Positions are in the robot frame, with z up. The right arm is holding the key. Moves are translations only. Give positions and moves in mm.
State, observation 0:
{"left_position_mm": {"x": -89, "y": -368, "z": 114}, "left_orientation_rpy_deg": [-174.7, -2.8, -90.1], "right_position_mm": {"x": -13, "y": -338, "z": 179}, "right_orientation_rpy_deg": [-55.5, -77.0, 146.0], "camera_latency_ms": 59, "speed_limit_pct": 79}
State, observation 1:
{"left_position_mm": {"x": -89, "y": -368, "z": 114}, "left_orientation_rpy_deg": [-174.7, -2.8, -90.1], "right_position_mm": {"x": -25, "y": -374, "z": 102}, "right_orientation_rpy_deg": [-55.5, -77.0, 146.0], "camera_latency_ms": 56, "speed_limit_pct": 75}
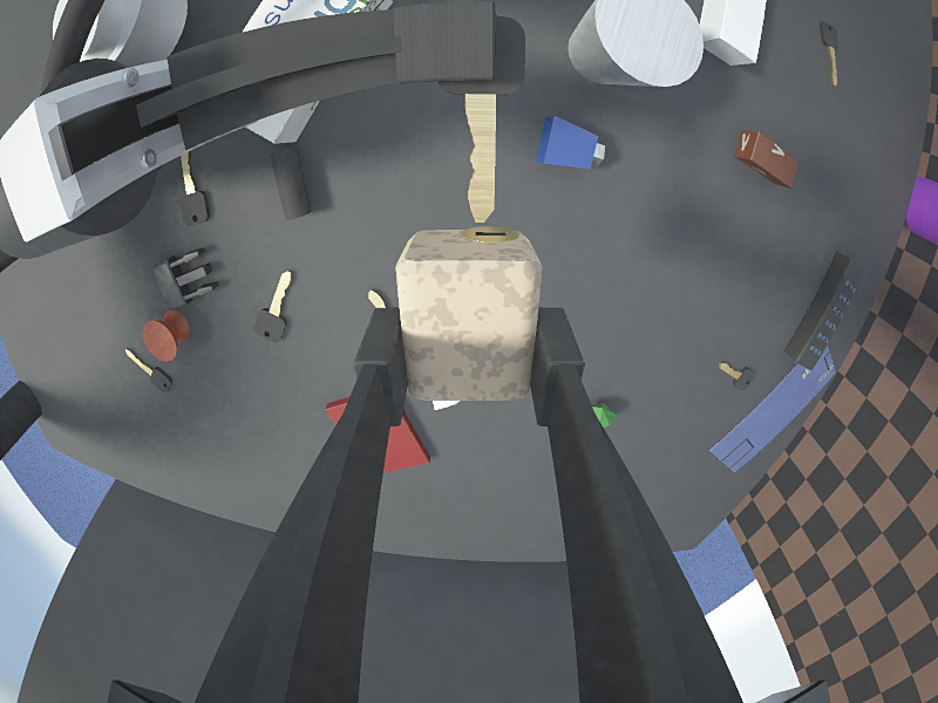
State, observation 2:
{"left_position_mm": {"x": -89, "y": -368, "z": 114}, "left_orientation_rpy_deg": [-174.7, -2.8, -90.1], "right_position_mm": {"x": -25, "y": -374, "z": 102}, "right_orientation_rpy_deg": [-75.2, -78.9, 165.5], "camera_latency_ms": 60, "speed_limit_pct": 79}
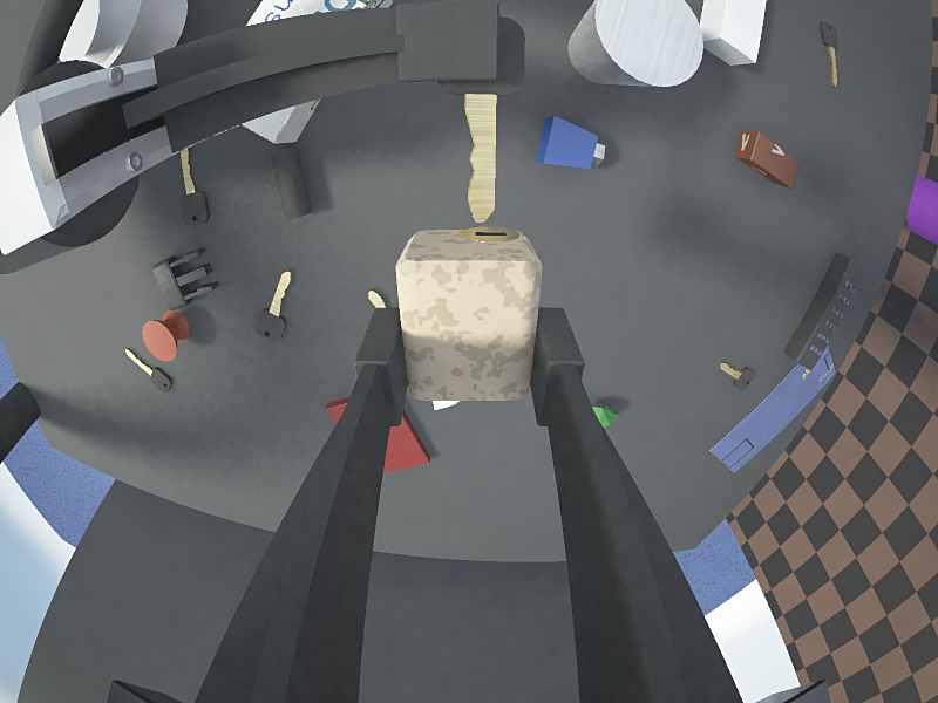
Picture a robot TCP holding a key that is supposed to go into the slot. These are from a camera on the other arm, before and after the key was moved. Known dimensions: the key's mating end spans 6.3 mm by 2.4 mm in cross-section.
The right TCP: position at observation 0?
{"x": -13, "y": -338, "z": 179}

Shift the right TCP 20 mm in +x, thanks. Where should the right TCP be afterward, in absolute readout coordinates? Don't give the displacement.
{"x": -5, "y": -374, "z": 102}
